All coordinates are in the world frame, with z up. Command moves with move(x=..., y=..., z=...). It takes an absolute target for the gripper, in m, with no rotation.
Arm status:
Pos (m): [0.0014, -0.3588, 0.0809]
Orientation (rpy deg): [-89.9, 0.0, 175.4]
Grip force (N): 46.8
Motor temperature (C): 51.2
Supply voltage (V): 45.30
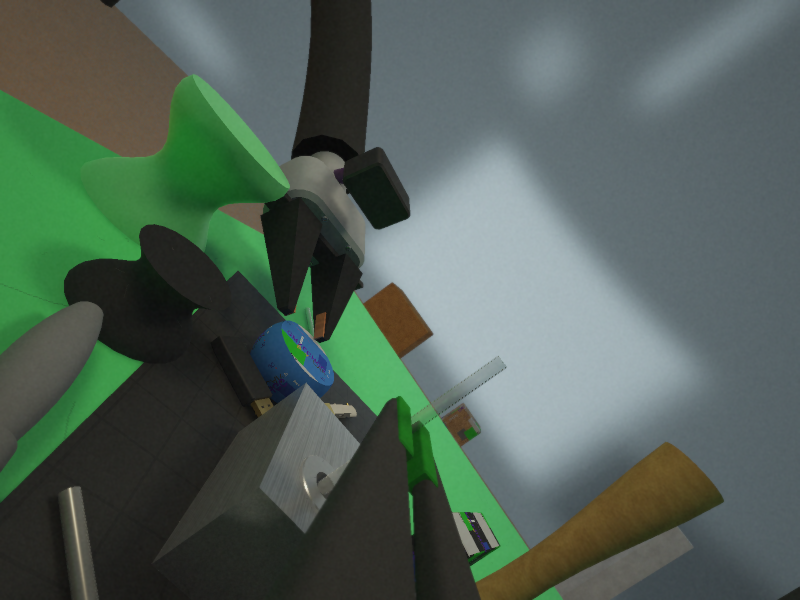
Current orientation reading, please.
[-89.9, 0.0, 175.4]

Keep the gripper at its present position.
move(x=0.0014, y=-0.3588, z=0.0809)
